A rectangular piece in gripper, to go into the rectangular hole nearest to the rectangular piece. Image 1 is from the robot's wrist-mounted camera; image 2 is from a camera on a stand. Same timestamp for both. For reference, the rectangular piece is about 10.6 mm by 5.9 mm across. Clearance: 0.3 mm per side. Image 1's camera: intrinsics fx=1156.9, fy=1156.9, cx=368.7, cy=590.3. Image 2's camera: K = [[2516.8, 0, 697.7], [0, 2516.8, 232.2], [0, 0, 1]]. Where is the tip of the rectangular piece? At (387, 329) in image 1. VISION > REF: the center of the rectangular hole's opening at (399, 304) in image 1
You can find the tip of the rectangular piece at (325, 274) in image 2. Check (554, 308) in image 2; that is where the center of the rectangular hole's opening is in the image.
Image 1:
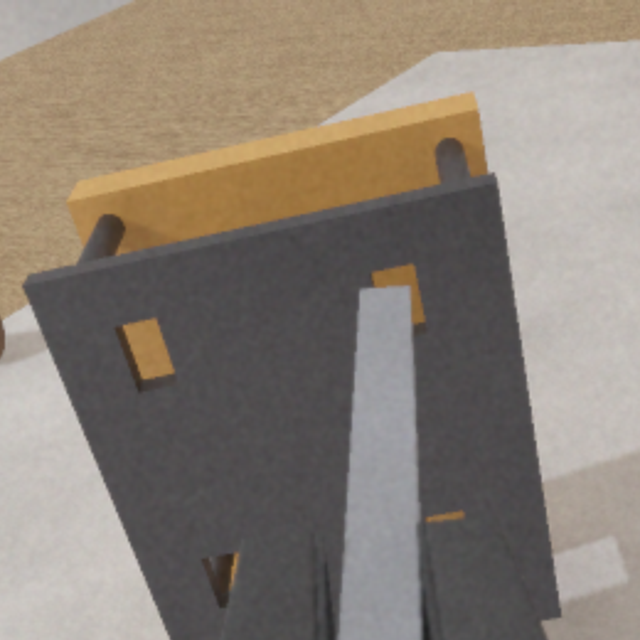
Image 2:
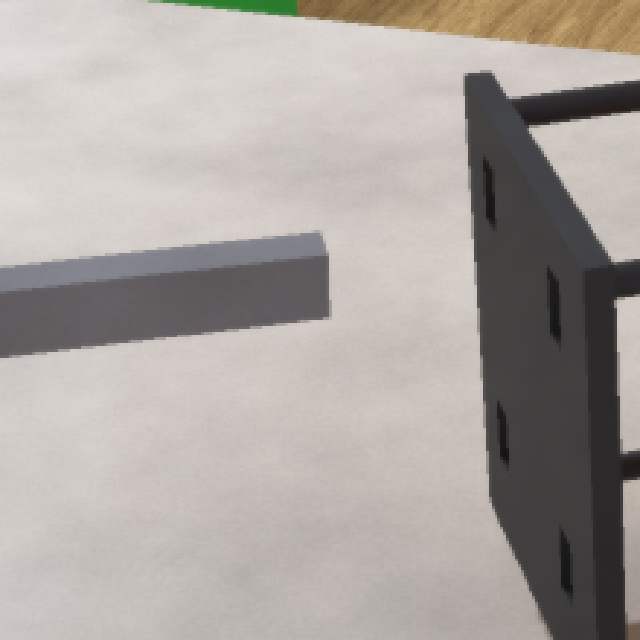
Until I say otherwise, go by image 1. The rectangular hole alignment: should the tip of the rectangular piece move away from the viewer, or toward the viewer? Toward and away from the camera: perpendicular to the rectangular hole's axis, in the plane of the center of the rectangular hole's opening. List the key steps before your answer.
Image 1: tip at (387, 329), rectangular hole at (399, 304)
Image 2: tip at (325, 274), rectangular hole at (554, 308)
Let g be the gap along the axis, d the offset away from image 1's camera, and s the offset to the right in image 1
s ≈ -1.8 mm
In image 1 it looks 2.9 mm out along the axis: 0.4 g + 0.92 d + 0.01 s = 2.9
In image 2 it looks 30.2 mm out along the axis: 0.98 g + 0.12 d - 0.17 s = 30.2
Solving: g = 31.8 mm, d = -10.7 mm
Final answer: Away

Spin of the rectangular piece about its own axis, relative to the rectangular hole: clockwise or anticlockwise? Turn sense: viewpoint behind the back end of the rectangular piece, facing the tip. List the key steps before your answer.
Across its tip, its midline runs from (363, 330) to (412, 327)
Matched to the rectangular hole, that would run from (364, 333) to (411, 324)
So it's rolled about 8° clockwise
Final answer: Clockwise

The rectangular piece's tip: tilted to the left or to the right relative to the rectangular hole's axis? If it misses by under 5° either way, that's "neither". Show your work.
Tip at (387, 329)
50 mm back along its center line: (385, 560)
If it were straight, that would be at (400, 574)
The difference has a component of 14.1 px to the left
At about 11.52 px/mm, that's 14.1 / 11.52 = 1.2 mm
Its back end leans asin(1.2 / 50) = 1° that way, so its tip points to the right
Final answer: neither

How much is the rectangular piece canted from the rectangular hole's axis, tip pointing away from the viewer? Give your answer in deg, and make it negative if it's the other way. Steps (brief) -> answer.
If it were straight, the rectangular piece would be seen about 25° from end-on
It's seen about 23° from end-on
Its back end leans 25 - 23 = 2° toward the viewer, so its tip points away from the viewer
Final answer: 2

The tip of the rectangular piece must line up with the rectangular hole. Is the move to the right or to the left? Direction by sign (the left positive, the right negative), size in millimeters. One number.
-1.8

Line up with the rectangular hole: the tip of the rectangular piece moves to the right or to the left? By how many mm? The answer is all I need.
1.8 mm right
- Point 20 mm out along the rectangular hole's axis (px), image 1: (403, 364)
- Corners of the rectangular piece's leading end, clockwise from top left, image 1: (360, 289), (409, 285), (414, 367), (366, 370)
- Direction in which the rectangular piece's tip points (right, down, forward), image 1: [0.02, -0.58, 0.81]
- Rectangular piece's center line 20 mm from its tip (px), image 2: (177, 291)
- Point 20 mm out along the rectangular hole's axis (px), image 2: (416, 331)
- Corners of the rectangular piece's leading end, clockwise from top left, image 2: (320, 231), (328, 254), (330, 318), (322, 294)
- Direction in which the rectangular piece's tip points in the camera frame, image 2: [0.96, -0.11, 0.26]
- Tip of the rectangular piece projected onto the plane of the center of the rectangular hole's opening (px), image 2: (550, 239)
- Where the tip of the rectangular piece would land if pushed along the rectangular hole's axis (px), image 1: (382, 234)
